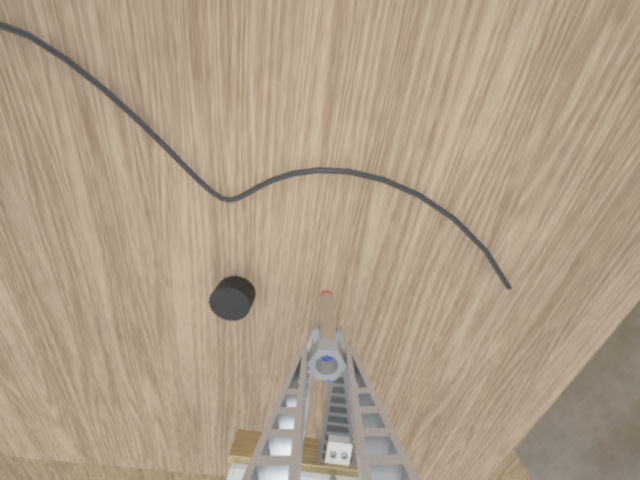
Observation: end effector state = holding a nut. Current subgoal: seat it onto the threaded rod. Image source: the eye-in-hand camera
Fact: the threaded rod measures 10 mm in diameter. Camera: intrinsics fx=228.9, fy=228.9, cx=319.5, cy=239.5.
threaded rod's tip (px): [329, 374]
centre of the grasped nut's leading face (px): [326, 352]
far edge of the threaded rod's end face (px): [329, 382]
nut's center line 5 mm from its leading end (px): [326, 359]
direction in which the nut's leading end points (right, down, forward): [0.01, -0.22, 0.98]
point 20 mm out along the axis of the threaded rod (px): [330, 411]
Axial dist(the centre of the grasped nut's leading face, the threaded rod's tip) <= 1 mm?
yes
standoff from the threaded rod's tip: 0.5 mm
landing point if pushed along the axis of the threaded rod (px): [326, 351]
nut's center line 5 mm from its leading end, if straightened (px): [326, 359]
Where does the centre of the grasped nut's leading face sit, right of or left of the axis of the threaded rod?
left
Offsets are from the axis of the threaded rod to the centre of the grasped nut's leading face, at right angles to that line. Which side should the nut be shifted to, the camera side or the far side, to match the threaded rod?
The far side, 13.4 mm.
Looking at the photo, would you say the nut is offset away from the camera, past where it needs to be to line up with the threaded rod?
No
